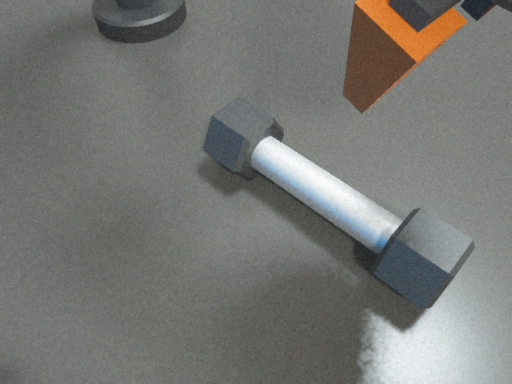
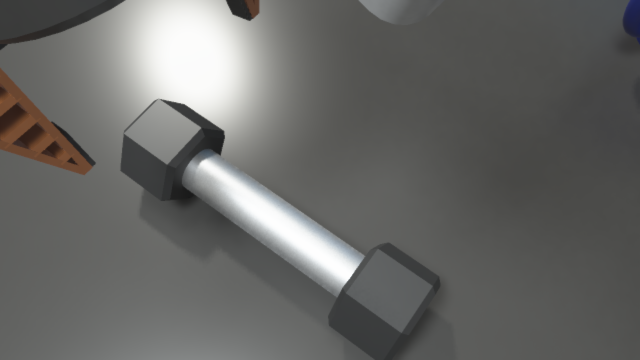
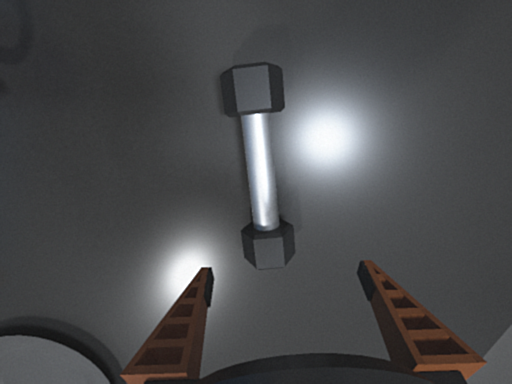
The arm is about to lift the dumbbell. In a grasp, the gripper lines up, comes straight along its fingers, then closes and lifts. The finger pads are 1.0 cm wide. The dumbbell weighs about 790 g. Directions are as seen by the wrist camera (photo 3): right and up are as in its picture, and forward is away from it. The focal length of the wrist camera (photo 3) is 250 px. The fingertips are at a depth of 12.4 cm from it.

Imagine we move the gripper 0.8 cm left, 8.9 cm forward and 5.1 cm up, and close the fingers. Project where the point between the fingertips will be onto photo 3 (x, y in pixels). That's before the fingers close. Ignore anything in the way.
(263, 178)

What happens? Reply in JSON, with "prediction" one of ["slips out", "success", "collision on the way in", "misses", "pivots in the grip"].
{"prediction": "slips out"}

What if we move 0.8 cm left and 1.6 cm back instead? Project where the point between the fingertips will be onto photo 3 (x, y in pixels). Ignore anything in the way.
(270, 280)

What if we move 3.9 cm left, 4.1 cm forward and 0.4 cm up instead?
(219, 244)
